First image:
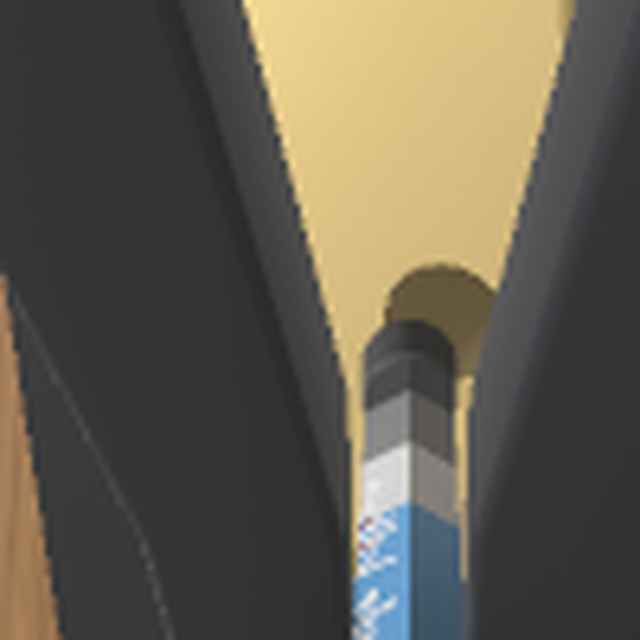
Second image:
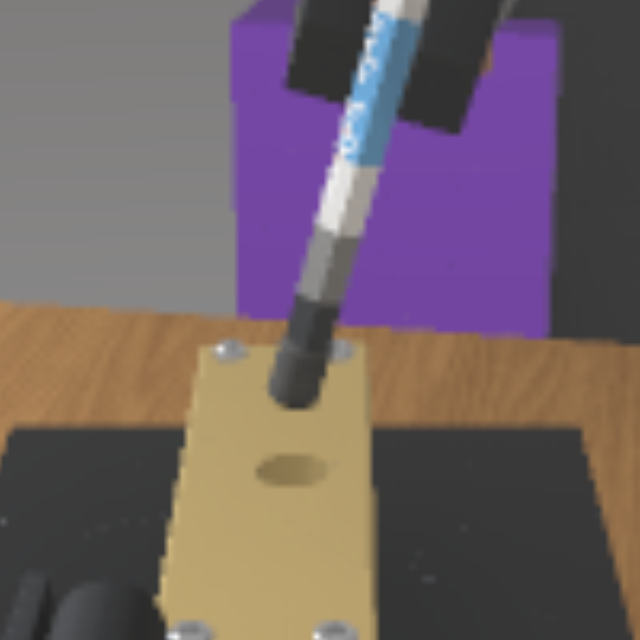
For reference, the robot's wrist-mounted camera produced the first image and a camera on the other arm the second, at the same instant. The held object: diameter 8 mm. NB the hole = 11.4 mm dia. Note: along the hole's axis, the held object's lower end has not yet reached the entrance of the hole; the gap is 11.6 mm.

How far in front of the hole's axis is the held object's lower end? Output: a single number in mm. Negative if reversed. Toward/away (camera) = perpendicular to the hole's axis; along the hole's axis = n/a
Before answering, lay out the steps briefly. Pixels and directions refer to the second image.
The second image: leading end at [290, 400], hole at [292, 470]
The first image: leading end at [409, 358], hole at [445, 322]
Let g be the gap along the axis, d the offset away from the second image's camera, and s the offset to the right in the second image
s ≈ -0.2 mm
In the second image it looks 10.6 mm out along the axis: 0.88 g + 0.47 d = 10.6
In the first image it looks 4.4 mm out along the axis: 0.41 g - 0.7 d - 0.58 s = 4.4
Solving: g = 11.7 mm, d = 0.7 mm
So: -0.7

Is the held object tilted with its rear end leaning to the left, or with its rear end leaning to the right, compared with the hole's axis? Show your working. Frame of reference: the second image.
Leading end at [290, 400]
50 mm back along its center line: [376, 92]
If it were straight, that would be at [284, 81]
The difference has a component of 92.0 px to the right
At about 7.06 px/mm, that's 92.0 / 7.06 = 13.0 mm
Its rear end leans asin(13.0 / 50) = 15° that way, so its leading end points to the left
So: right
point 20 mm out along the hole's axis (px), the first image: [385, 401]
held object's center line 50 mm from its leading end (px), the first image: [408, 616]
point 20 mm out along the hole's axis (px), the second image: [290, 351]
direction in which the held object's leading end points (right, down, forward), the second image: [-0.24, 0.88, 0.41]
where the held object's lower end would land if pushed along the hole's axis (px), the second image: [291, 468]
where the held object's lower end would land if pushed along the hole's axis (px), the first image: [443, 315]
